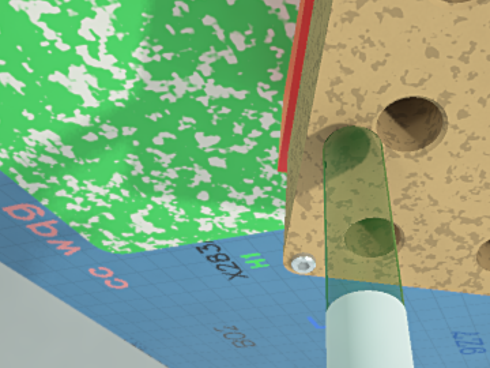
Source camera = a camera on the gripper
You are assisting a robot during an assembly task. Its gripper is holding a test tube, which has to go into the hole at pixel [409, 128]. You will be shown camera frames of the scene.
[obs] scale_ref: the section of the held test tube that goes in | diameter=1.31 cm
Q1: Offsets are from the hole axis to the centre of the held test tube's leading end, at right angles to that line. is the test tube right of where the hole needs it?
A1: no

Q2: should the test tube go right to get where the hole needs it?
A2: yes

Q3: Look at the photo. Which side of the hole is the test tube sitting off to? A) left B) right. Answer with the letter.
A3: A

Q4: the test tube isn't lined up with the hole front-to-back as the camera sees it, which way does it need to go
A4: forward, toward the camera

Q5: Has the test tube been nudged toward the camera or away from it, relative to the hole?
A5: Away from it

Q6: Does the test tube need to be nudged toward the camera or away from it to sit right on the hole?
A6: Toward it
